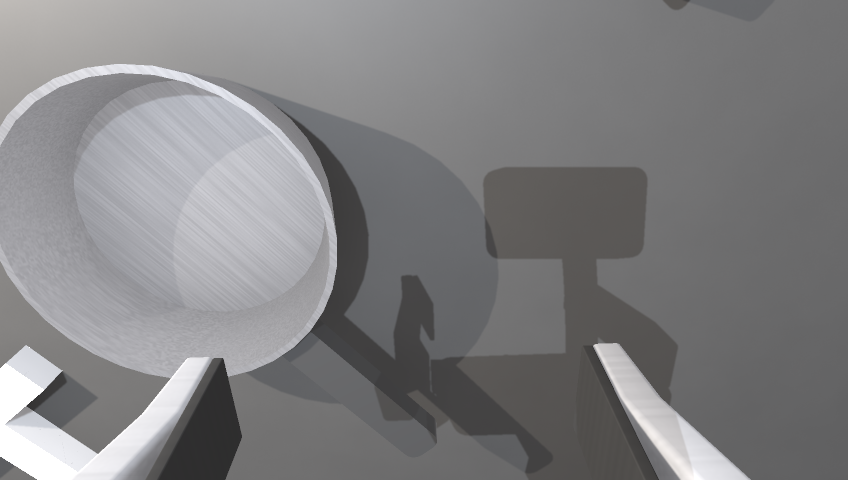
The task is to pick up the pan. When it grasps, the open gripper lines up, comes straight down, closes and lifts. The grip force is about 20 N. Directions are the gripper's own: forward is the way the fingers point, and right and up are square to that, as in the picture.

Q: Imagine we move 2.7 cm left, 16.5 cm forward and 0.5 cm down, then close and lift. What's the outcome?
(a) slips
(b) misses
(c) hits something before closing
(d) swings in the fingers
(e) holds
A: d

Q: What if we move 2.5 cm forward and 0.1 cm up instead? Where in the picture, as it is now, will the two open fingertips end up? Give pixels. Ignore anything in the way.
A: (263, 326) and (550, 316)

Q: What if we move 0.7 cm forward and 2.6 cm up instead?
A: (222, 274) and (579, 261)
